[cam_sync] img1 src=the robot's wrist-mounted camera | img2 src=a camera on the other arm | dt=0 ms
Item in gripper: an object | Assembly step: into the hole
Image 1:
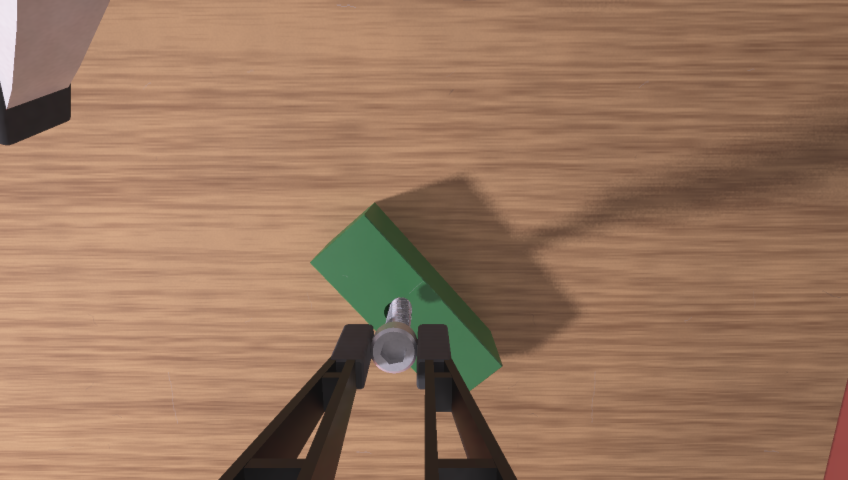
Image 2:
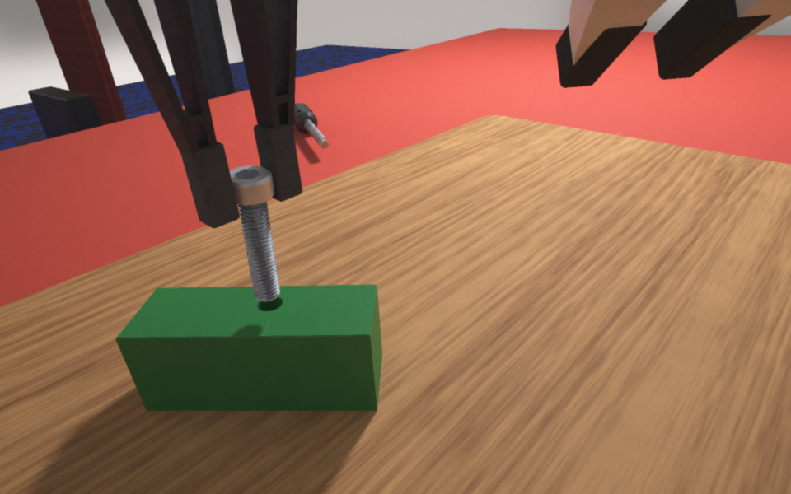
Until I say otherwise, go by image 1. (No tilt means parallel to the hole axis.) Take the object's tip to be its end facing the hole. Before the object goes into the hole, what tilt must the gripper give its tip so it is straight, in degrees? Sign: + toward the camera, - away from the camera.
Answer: +6°
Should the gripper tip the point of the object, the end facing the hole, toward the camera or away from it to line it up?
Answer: Toward the camera
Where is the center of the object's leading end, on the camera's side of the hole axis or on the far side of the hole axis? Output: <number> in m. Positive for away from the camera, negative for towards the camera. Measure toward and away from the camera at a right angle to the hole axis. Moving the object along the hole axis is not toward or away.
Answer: -0.0053
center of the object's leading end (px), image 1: (401, 307)
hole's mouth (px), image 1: (395, 312)
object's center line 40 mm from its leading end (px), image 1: (394, 349)
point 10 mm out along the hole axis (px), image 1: (393, 323)
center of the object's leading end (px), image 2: (267, 294)
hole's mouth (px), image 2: (269, 303)
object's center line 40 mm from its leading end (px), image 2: (248, 179)
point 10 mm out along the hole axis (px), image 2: (264, 278)
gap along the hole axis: 0.0076 m
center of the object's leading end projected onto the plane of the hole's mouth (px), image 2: (271, 313)
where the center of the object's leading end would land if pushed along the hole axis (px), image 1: (402, 299)
